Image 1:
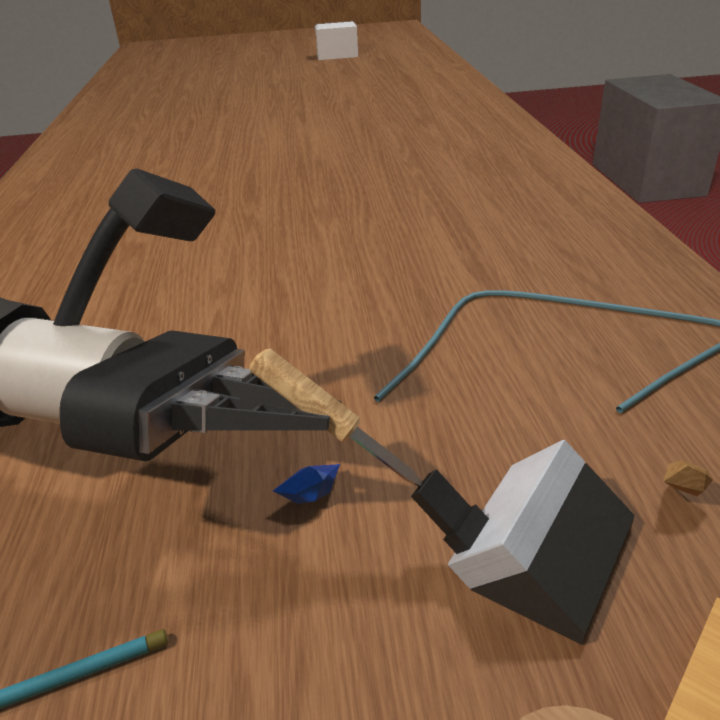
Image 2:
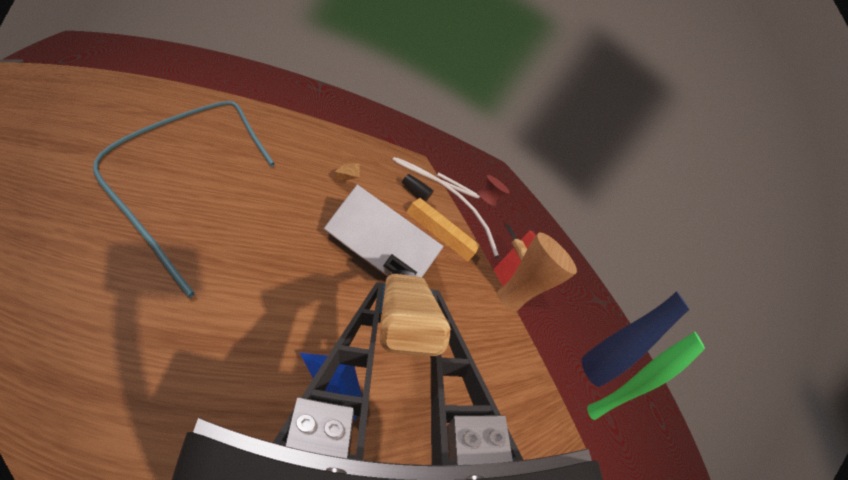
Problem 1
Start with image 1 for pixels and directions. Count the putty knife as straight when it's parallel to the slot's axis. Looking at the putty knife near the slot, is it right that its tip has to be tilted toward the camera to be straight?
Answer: No
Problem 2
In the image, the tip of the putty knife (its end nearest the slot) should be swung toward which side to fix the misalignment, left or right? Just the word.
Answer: left
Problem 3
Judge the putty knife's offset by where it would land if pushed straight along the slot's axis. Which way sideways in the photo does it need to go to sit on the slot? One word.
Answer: right
